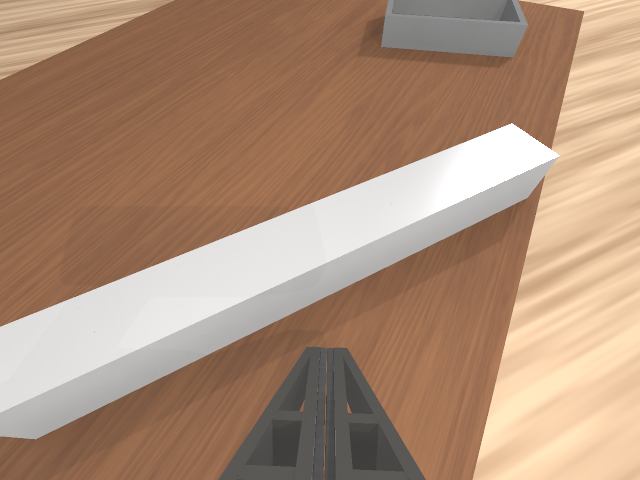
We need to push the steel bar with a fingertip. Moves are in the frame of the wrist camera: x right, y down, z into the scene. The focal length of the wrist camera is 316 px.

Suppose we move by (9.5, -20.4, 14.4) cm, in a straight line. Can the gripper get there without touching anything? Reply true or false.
false

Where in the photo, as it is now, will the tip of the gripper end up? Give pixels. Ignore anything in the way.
(451, 8)

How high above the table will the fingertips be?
1.4 cm

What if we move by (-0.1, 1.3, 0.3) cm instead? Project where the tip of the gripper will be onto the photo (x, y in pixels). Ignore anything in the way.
(323, 400)
